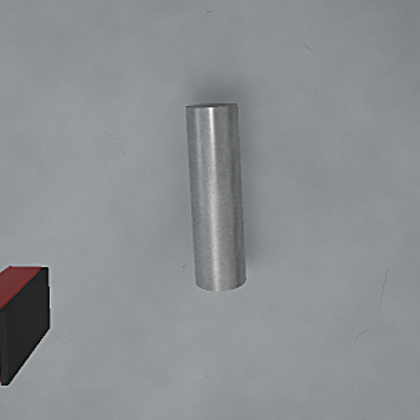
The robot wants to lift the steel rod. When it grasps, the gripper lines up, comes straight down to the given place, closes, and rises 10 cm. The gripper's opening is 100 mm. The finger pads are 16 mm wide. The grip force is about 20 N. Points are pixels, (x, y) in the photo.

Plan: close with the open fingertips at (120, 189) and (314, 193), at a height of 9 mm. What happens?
It's held firmly, and lifts cleanly.
